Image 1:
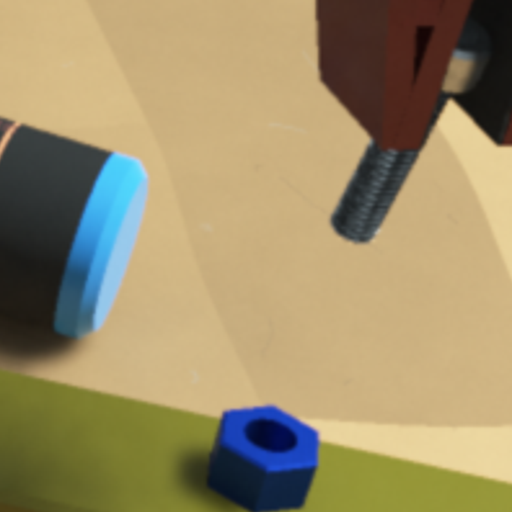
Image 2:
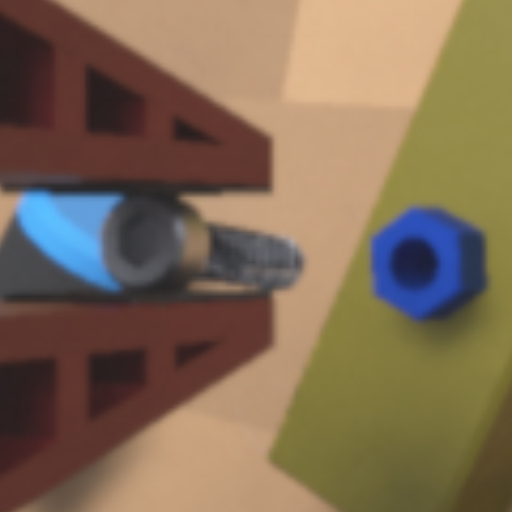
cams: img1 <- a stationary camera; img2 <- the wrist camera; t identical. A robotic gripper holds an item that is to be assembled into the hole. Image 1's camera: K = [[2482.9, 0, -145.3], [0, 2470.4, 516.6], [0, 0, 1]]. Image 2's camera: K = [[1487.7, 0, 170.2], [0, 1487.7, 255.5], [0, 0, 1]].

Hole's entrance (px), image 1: (270, 435)
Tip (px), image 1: (351, 229)
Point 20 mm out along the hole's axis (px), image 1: (311, 308)
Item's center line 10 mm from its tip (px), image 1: (385, 164)
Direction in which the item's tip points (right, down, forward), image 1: [-0.26, 0.68, 0.69]
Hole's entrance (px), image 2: (413, 264)
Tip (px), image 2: (281, 264)
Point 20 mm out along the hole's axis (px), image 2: (329, 266)
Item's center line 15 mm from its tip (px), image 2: (214, 253)
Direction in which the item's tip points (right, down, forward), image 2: [0.51, 0.08, 0.86]
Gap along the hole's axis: 33.3 mm
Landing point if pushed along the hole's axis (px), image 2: (430, 260)
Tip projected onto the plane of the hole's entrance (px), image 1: (281, 446)

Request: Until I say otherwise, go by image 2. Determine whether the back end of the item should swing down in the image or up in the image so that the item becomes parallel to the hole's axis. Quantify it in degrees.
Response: 4.9° down

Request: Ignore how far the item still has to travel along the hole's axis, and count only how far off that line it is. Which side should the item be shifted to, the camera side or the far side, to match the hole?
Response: The far side, 2.3 mm.

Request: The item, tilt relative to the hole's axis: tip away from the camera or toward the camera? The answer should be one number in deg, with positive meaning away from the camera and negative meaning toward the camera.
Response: 7.7
